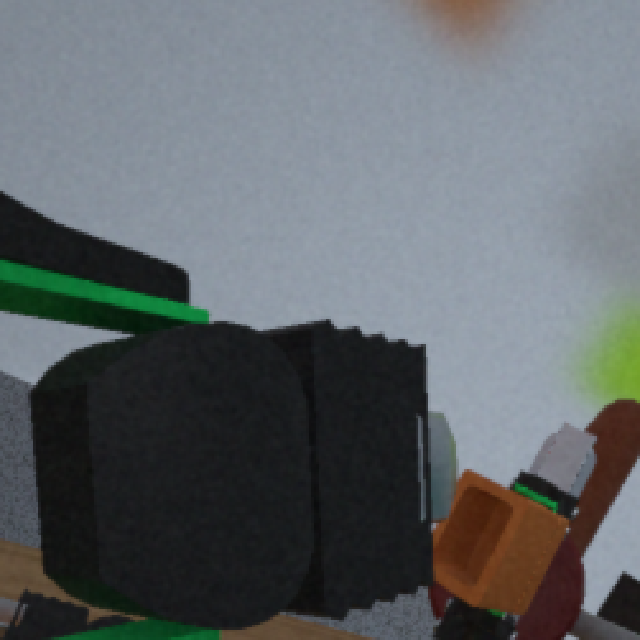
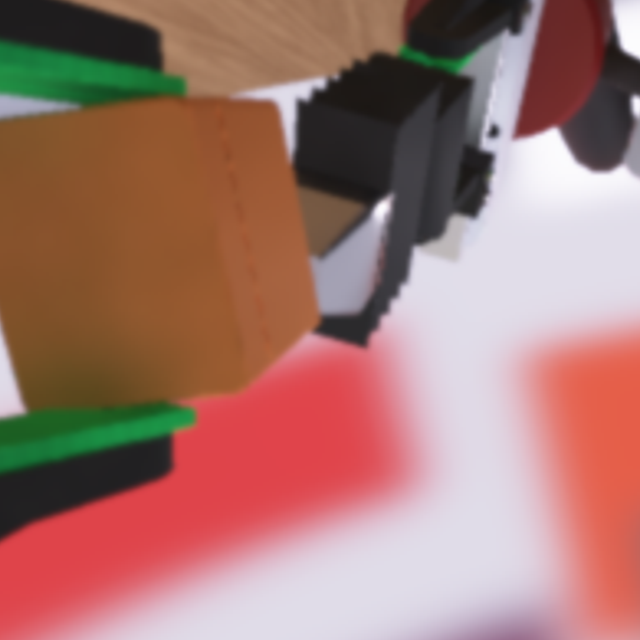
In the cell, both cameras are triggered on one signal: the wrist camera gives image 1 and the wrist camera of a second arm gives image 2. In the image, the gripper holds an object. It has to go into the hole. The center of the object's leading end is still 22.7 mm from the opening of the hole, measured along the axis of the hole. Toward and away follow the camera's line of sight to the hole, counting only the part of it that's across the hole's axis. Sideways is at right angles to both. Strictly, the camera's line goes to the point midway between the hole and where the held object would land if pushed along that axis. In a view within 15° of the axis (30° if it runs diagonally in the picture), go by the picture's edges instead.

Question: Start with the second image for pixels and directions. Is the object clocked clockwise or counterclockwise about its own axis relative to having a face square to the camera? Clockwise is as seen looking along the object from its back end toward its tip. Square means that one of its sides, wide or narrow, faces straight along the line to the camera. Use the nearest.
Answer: Clockwise
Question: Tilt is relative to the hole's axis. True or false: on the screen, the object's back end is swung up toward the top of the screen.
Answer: True
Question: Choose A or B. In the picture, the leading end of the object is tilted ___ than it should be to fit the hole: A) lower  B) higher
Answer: A
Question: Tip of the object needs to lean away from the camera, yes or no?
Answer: No
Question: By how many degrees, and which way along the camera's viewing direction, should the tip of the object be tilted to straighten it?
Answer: 16° toward the camera
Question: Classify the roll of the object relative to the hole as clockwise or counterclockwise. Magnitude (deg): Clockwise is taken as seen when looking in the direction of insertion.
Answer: 22° counterclockwise
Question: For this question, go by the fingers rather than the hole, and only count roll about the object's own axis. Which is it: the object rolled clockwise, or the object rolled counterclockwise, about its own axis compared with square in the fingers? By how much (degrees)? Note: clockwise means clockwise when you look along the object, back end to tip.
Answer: 0°
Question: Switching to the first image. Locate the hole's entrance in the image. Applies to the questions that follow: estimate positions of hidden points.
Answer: x=470, y=534
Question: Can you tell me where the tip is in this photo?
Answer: x=442, y=466
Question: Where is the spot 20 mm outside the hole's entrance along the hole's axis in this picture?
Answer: x=422, y=517
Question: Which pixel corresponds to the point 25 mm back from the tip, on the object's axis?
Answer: x=367, y=469
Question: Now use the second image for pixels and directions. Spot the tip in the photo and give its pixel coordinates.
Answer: x=294, y=280
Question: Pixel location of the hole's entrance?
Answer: x=209, y=226
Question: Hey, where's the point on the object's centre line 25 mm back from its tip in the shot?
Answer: x=352, y=214
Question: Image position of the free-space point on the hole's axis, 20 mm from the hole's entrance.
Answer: x=267, y=206
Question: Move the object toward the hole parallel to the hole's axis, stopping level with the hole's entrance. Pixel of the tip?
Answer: x=236, y=319
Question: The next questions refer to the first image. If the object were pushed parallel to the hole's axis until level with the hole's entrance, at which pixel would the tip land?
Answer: x=494, y=492
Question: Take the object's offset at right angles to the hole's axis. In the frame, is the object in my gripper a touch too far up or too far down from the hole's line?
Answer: up
